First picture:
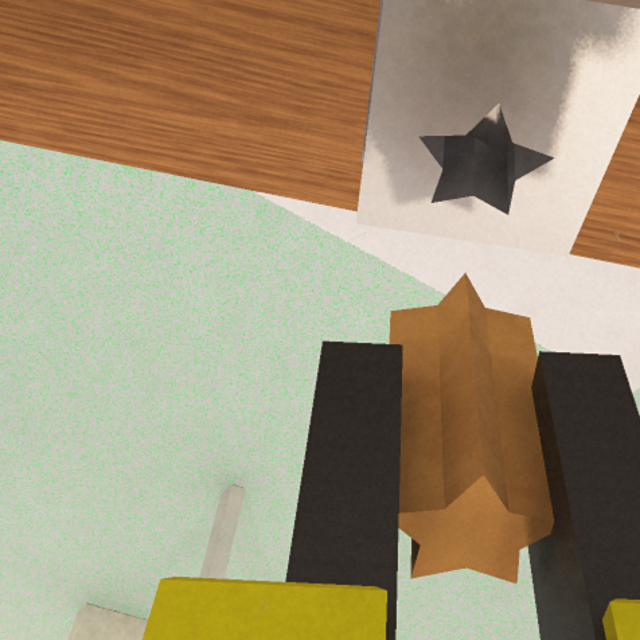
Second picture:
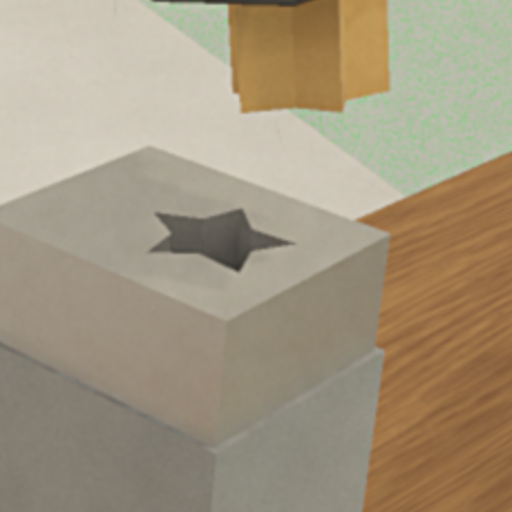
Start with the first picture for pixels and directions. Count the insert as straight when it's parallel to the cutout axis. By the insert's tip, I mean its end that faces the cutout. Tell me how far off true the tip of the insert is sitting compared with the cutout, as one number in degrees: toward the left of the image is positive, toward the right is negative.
4°
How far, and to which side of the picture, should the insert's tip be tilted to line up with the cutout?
4° to the right
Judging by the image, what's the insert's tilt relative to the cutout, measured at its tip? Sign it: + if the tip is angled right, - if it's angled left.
-4°
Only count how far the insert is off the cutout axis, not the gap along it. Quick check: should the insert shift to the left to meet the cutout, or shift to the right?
It should shift to the right.
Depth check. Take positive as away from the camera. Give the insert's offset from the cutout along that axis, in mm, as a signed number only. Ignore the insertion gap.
+12.9
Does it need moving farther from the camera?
No.
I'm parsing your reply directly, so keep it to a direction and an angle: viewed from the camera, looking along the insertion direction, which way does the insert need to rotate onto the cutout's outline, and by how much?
clockwise 6°
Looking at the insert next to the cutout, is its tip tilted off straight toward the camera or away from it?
Its tip is tilted off away from the camera.
